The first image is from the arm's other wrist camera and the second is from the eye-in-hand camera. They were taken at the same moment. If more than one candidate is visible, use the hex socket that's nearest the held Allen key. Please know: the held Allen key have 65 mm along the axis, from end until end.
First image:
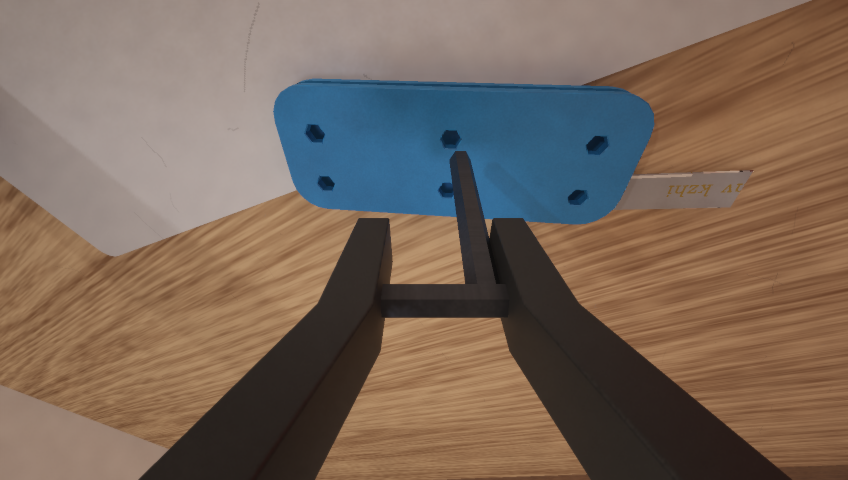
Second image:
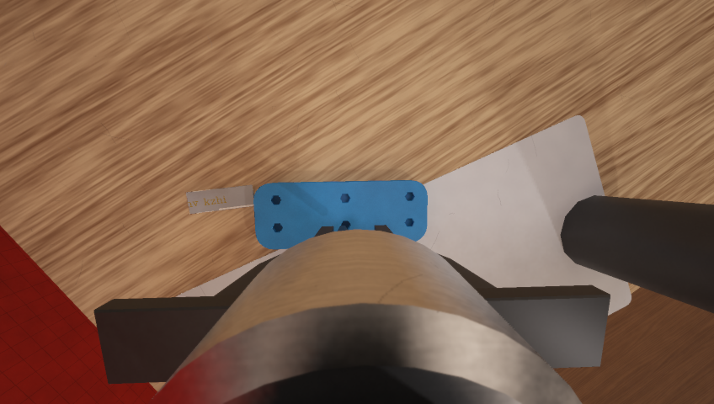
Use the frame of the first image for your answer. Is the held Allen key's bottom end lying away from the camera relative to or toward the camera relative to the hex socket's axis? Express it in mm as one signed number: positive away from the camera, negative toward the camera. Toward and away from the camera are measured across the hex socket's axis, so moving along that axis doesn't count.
0.3
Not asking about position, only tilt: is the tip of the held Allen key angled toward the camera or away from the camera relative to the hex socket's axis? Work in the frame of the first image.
toward
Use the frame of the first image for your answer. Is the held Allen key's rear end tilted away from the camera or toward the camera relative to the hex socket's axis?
away
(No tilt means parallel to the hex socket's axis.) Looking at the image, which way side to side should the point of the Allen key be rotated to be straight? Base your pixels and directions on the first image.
Right
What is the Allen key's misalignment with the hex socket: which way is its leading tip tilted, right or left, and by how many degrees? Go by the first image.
Left, 6 degrees
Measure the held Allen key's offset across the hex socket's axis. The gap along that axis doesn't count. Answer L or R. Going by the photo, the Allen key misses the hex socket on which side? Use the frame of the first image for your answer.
R
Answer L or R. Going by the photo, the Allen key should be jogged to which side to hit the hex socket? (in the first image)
L
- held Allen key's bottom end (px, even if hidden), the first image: [459, 159]
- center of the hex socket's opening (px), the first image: [450, 139]
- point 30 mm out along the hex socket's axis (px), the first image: [447, 171]
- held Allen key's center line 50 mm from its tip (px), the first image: [478, 262]
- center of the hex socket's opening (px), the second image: [345, 225]
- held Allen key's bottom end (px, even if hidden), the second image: [342, 229]
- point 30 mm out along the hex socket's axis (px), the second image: [349, 233]
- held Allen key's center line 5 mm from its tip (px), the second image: [342, 230]
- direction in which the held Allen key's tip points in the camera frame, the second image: [-0.02, -0.02, 1.00]
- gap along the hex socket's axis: 18.6 mm
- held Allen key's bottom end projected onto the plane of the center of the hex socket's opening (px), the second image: [341, 224]
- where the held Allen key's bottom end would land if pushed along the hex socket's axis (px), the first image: [460, 141]
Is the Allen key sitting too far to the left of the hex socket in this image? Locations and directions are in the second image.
Yes
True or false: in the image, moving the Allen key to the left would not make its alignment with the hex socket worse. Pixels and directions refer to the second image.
False
